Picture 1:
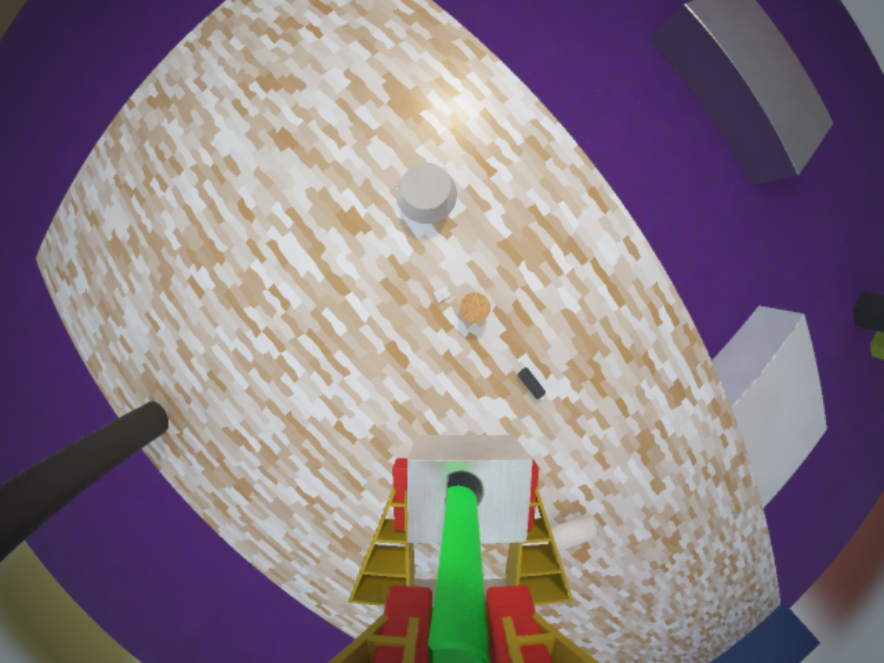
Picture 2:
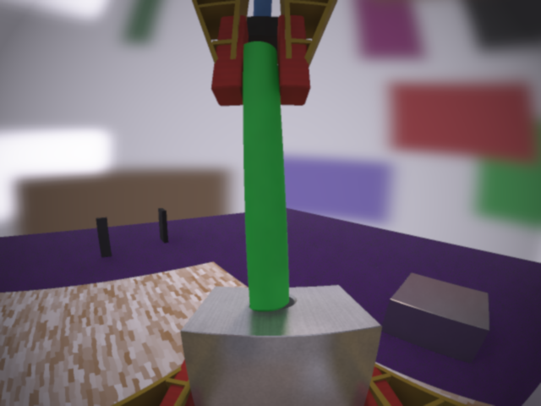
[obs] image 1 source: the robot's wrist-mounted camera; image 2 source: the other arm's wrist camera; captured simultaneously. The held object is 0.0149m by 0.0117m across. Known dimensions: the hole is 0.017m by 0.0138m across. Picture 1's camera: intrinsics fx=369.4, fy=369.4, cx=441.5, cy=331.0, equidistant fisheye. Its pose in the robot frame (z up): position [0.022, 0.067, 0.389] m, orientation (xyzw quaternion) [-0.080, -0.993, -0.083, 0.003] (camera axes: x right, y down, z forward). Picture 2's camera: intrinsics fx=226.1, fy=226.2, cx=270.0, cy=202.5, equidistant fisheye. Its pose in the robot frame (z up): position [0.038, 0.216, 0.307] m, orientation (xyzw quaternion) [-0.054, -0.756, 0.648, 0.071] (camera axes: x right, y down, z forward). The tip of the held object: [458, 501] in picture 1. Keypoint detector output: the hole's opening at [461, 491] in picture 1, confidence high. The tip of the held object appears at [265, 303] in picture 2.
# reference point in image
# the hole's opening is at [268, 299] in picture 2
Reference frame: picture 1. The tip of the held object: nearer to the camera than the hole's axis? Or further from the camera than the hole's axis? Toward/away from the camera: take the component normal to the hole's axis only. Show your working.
Picture 1: tip at [458, 501], hole at [461, 491]
Picture 2: tip at [265, 303], hole at [268, 299]
Let g be the gap along the axis, d the offset away from picture 1's camera, and s the offset to the right in picture 1
s ≈ -1.5 mm
In picture 1 it looks 3.9 mm out along the axis: 0.38 g + 0.93 d + 0.01 s = 3.9
In picture 2 it looks -1.3 mm out along the axis: 0.93 g - 0.36 d + 0.03 s = -1.3
Solving: g = 0.2 mm, d = 4.1 mm
Answer: further
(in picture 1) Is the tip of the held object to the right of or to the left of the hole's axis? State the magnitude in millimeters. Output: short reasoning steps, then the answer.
Tip at [458, 501], hole at [461, 491]
Gap along the axis ≈ 0.3 mm
Pushed straight in, it lands at [458, 501]
Its miss has a component of 3.8 px to the left
Scale that way ≈ 2.52 px/mm
Offset = 3.8 / 2.52 = 1.5 mm
Answer: 1.5 mm left
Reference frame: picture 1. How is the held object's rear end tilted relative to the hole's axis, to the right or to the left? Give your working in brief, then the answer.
Tip at [458, 501]
50 mm back along its center line: [455, 571]
If it were straight, that would be at [462, 571]
The difference has a component of 7.5 px to the left
At about 3.67 px/mm, that's 7.5 / 3.67 = 2.0 mm
Its rear end leans asin(2.0 / 50) = 2° that way, so its tip points to the right
Answer: left
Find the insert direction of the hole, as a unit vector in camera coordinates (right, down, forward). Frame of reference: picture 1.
[0.01, 0.05, 1.00]
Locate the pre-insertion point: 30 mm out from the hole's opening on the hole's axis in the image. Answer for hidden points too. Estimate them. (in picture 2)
[268, 208]
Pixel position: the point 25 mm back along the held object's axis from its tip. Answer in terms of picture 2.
[261, 224]
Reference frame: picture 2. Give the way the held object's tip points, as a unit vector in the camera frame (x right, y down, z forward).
[0.04, 1.00, -0.06]
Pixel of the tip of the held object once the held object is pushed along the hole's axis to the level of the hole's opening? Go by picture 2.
[265, 304]
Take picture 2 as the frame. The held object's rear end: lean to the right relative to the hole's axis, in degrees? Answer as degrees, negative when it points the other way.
-2
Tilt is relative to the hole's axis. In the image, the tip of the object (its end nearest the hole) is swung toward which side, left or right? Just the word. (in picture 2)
right
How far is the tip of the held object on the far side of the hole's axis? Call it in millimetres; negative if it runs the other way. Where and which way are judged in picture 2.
-4.3
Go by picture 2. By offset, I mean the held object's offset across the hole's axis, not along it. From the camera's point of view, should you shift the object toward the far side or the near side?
The far side
